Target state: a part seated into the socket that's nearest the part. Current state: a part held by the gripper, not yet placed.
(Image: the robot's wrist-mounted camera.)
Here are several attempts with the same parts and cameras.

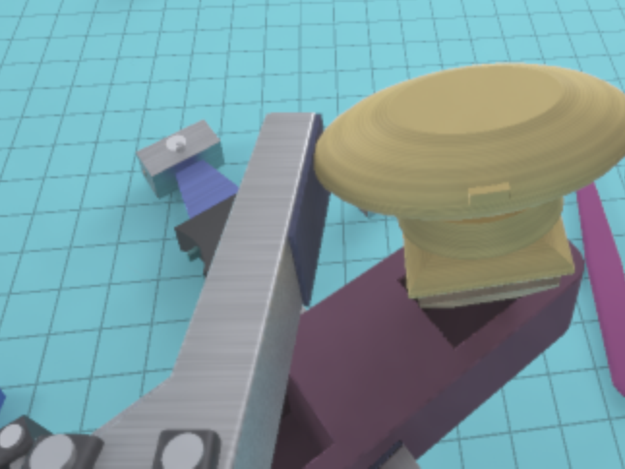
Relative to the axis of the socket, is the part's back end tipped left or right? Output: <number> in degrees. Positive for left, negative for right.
4

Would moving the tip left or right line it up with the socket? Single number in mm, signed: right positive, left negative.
-2
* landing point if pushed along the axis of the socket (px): (483, 283)

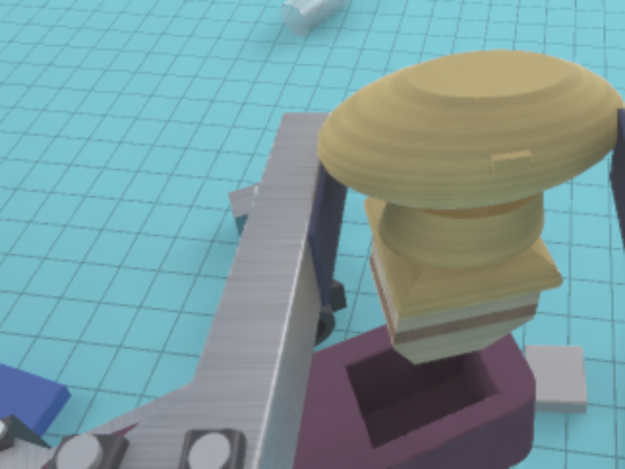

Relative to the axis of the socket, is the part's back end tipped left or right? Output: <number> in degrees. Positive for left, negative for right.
-9

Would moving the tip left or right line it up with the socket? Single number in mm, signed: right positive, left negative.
-6
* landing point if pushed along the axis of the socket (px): (445, 385)

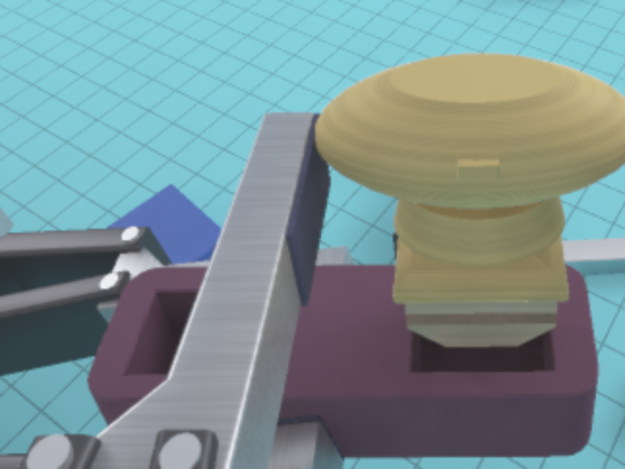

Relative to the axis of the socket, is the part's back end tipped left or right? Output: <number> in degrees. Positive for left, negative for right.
0

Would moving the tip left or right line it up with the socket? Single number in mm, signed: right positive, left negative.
0
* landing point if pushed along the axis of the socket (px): (481, 326)

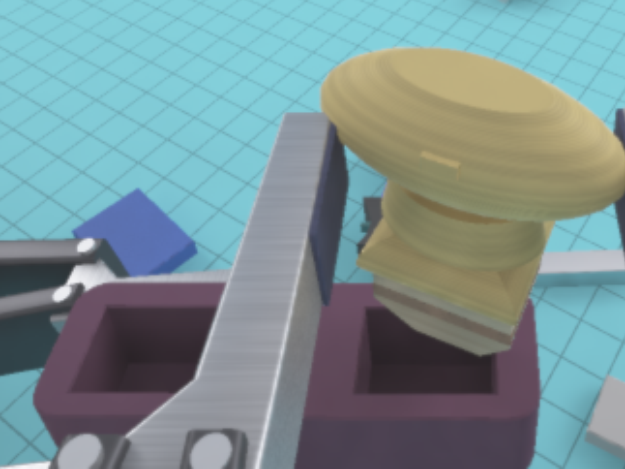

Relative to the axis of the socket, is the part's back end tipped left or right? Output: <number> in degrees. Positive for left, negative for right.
-2

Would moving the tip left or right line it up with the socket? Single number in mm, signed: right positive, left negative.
-6
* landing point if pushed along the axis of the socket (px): (455, 339)

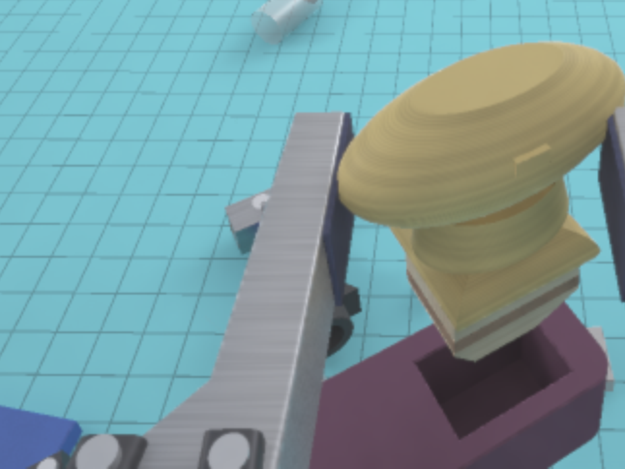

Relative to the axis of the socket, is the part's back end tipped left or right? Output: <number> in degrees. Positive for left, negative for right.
0

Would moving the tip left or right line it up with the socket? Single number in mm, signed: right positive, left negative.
0
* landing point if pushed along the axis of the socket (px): (493, 366)

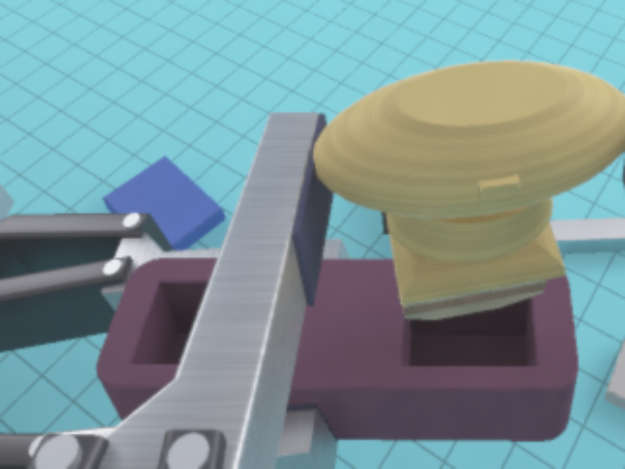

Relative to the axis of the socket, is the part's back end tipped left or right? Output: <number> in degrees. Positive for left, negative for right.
-3

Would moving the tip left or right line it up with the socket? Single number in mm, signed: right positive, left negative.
2
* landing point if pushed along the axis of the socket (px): (461, 315)

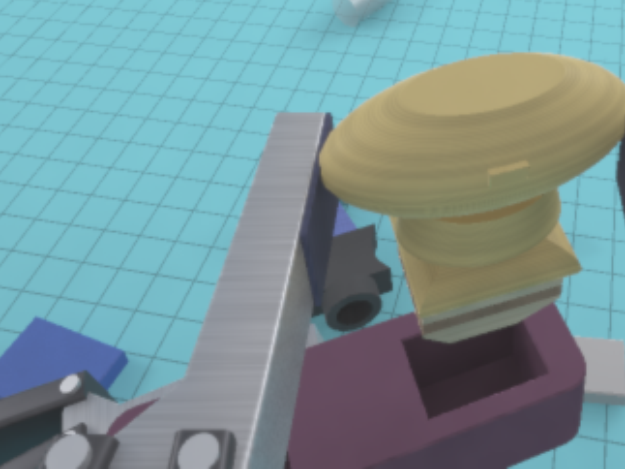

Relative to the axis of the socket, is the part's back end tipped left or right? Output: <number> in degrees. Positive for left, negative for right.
-2

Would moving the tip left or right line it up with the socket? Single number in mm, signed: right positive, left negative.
-1
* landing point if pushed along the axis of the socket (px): (477, 363)

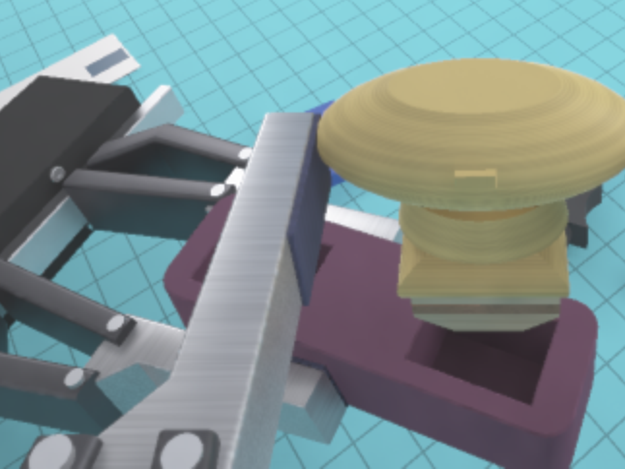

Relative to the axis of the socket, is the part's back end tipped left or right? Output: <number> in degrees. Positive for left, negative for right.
0

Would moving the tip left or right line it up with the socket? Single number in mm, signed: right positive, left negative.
-2
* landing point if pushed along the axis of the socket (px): (490, 335)
